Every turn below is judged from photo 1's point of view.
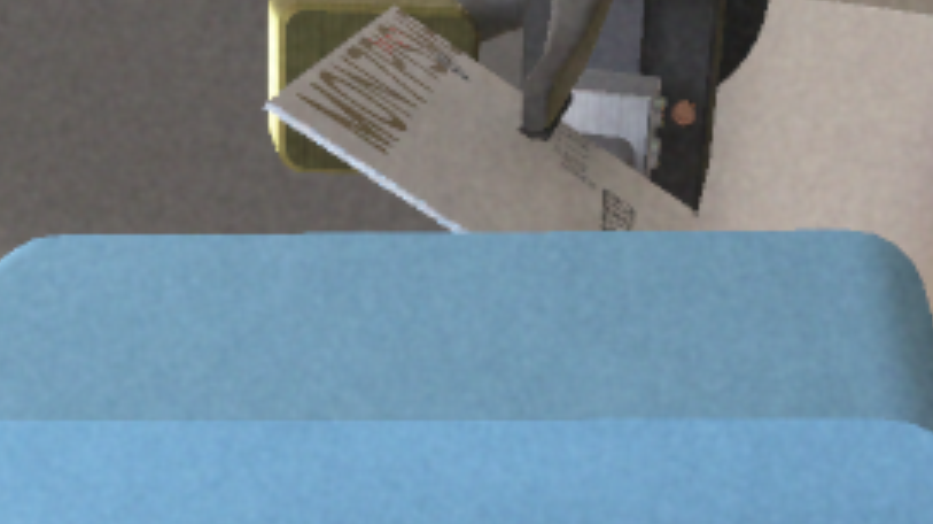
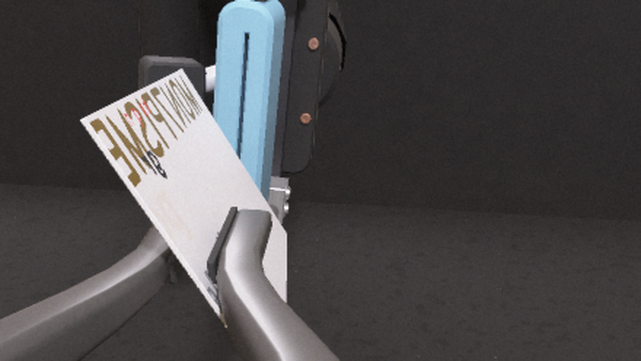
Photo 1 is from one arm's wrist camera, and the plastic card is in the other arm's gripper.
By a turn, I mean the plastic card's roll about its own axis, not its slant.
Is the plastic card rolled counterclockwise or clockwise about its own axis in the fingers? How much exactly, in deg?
30 degrees clockwise
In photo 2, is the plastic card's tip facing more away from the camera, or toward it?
Away
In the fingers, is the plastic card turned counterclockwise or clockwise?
Clockwise
